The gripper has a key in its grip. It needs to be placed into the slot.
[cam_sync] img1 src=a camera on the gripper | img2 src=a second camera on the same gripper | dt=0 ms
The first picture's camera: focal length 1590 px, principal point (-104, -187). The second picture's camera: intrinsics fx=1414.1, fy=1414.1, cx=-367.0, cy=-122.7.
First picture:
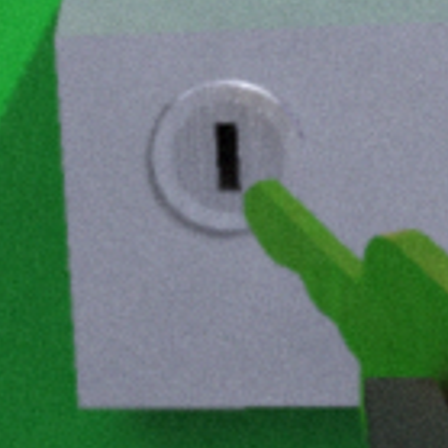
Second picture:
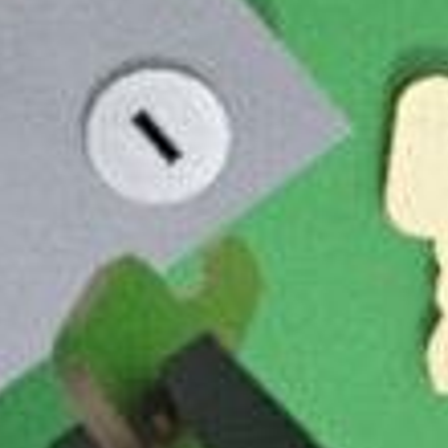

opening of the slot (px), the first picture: (227, 157)
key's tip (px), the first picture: (252, 202)
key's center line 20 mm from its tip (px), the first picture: (347, 300)
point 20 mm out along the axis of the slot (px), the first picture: (238, 207)
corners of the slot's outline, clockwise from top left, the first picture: (214, 122), (237, 121), (241, 191), (218, 192)
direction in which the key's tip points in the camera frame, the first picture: [-0.25, -0.24, 0.94]
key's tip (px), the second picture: (236, 246)
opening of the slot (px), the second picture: (156, 137)
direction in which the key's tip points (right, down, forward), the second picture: [0.52, -0.19, 0.83]
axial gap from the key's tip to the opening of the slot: 31.6 mm
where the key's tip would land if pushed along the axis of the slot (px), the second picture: (171, 164)
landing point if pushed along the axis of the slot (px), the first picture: (233, 123)
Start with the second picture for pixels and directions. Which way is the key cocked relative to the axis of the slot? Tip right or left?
right
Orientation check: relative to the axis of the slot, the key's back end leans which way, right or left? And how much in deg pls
24° left
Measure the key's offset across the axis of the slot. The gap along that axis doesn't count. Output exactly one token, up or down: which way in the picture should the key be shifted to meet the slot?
up
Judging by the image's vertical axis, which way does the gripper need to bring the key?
Up
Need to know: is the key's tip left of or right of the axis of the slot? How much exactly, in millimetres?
2.2 mm right
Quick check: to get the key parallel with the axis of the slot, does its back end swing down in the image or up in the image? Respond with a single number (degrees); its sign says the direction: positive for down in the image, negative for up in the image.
-6
